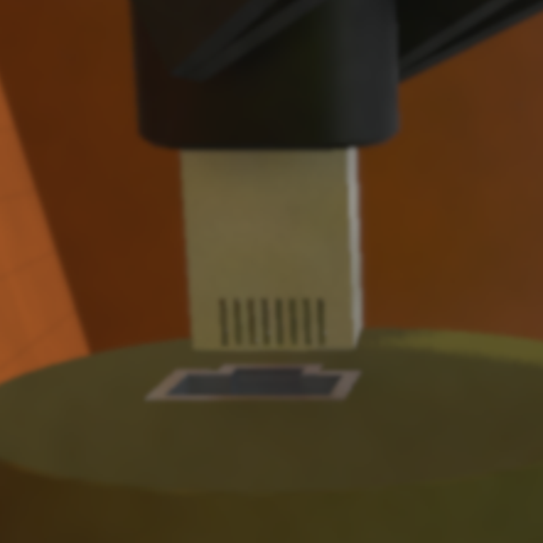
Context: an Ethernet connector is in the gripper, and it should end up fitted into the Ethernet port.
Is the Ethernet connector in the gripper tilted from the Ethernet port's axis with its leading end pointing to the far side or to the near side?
far side
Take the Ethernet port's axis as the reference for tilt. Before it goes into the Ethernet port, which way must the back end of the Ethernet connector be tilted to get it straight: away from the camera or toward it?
The back end must be tilted 4° away from the camera.
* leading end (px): (279, 340)
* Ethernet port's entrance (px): (256, 384)
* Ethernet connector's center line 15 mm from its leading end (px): (270, 139)
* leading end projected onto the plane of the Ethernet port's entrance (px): (281, 384)
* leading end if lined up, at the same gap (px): (254, 340)
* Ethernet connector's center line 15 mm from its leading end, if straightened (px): (272, 137)
